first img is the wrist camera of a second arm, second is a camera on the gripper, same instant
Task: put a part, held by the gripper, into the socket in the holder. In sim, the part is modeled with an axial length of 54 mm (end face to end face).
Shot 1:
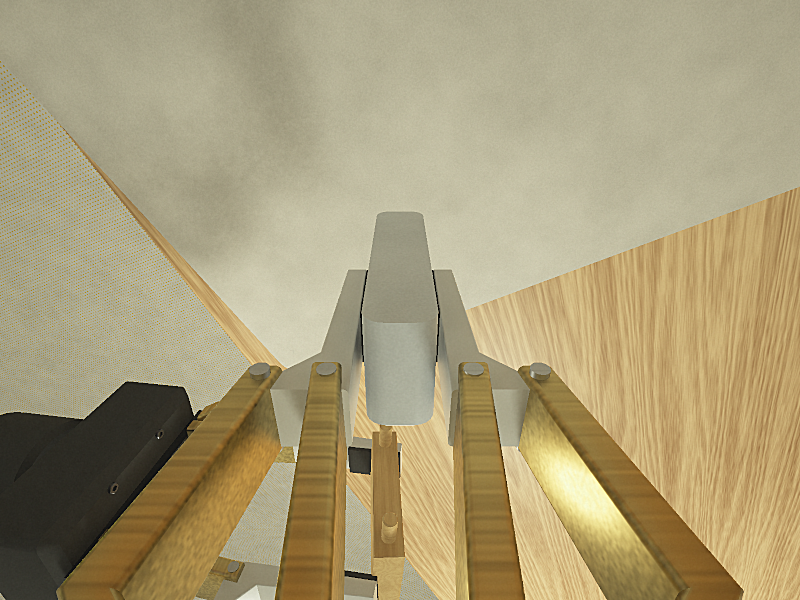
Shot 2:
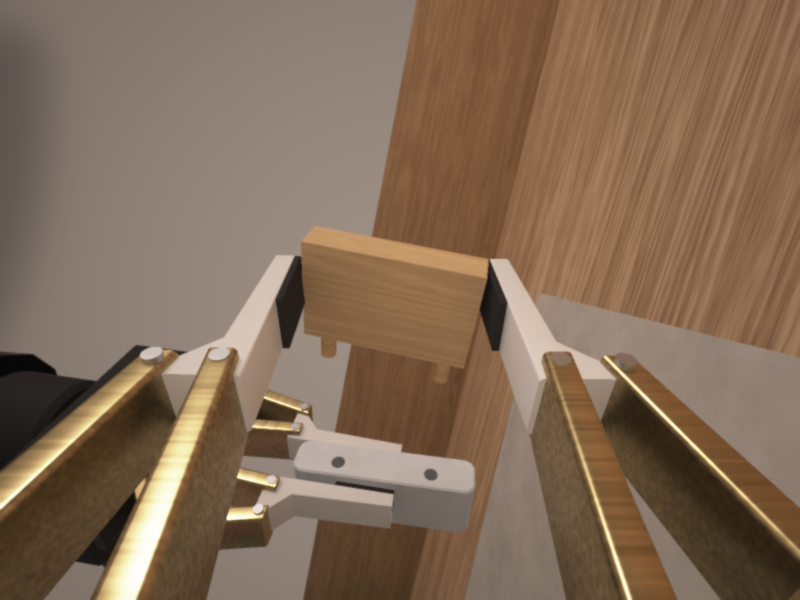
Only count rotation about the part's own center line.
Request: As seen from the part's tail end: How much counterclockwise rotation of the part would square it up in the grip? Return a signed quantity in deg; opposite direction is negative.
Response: 12
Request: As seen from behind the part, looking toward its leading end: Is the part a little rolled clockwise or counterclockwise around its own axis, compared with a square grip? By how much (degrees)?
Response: 12° clockwise
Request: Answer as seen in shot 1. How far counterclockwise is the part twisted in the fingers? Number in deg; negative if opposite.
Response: 12
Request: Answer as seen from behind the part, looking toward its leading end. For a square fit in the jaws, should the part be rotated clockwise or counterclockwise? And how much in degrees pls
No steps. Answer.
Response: 12° counterclockwise
